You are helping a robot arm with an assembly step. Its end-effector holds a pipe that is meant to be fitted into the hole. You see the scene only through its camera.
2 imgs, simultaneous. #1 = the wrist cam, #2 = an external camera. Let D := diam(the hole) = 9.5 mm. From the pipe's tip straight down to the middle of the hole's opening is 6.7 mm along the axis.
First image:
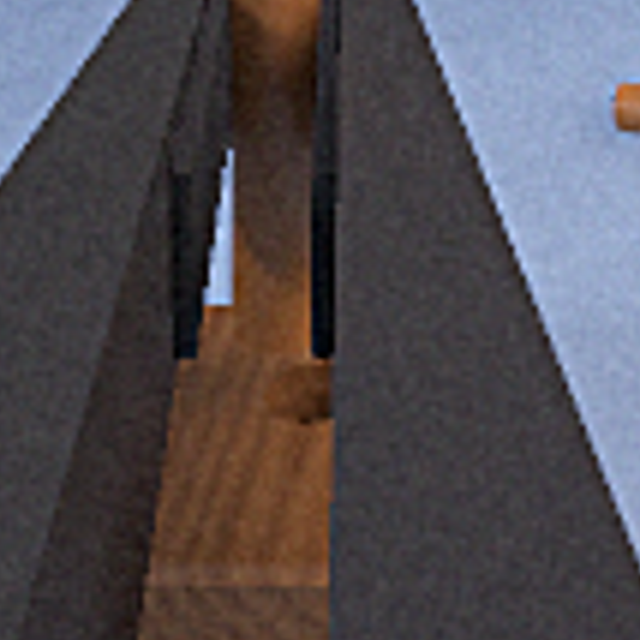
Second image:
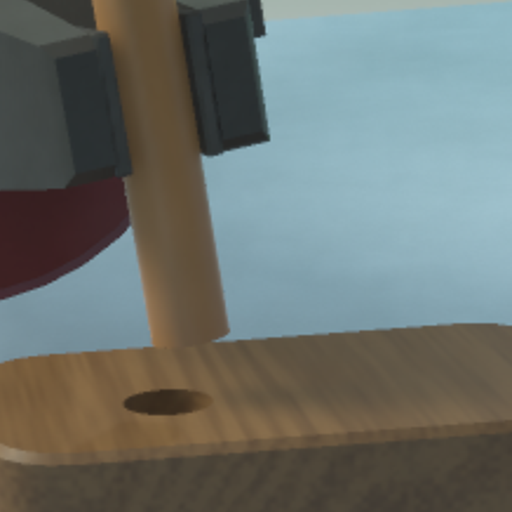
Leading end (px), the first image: (276, 326)
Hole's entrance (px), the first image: (315, 390)
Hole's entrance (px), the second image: (168, 402)
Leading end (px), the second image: (190, 337)
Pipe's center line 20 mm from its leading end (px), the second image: (159, 149)
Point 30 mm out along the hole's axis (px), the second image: (158, 118)
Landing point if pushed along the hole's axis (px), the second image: (192, 398)
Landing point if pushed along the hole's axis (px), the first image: (285, 396)

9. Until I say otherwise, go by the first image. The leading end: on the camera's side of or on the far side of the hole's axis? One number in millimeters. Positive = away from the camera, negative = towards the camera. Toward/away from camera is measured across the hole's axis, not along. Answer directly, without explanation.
0

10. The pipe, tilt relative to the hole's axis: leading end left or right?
Left

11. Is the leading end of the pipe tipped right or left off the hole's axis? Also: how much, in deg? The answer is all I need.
6 deg left

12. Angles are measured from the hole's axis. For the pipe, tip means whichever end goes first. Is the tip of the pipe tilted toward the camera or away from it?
away

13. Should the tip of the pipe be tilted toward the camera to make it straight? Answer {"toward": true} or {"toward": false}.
{"toward": true}

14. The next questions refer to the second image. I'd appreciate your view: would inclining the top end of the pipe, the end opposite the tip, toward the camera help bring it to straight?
Yes
